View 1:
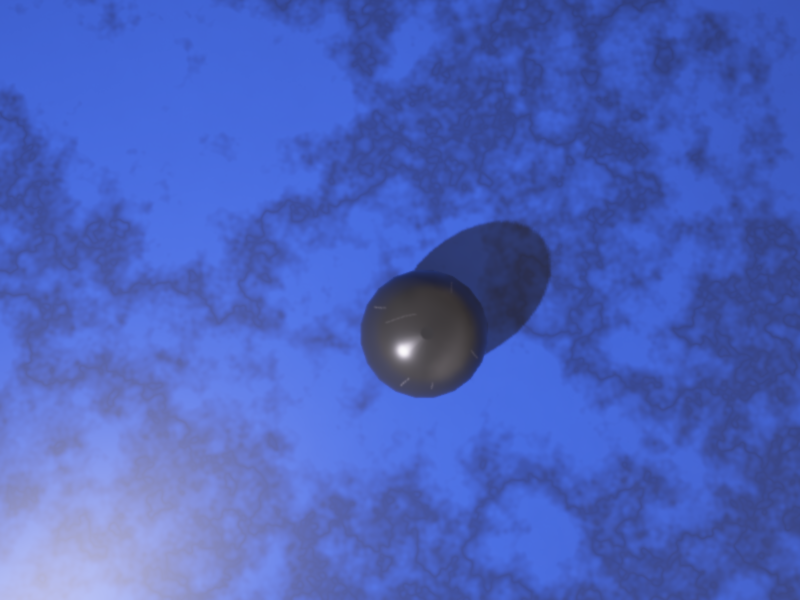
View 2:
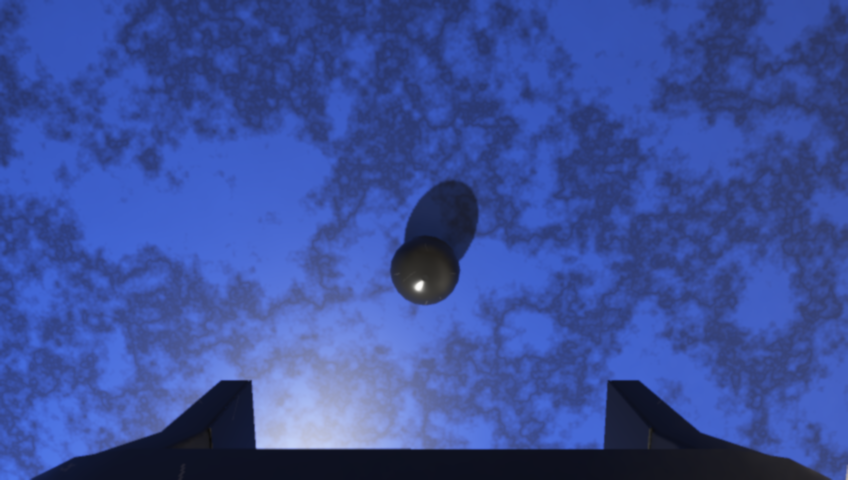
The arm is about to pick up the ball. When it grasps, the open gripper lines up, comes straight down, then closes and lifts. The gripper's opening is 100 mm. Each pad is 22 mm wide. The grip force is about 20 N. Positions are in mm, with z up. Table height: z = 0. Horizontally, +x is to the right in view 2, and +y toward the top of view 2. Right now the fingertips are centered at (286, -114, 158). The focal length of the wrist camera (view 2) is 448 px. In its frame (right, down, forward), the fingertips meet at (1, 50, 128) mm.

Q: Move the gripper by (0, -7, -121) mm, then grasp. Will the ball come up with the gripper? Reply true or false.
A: false

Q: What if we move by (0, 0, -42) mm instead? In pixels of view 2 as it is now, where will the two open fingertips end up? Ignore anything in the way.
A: (296, 357) and (561, 357)

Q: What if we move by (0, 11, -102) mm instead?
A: (330, 289) and (527, 289)

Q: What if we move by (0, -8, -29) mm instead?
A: (287, 393) and (571, 393)

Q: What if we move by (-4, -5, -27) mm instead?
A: (274, 389) and (562, 389)

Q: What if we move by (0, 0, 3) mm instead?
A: (250, 421) and (609, 422)

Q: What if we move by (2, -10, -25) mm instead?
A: (290, 405) and (581, 405)

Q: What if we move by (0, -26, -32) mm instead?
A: (292, 434) and (566, 434)

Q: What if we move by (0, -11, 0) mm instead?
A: (256, 450) and (602, 451)
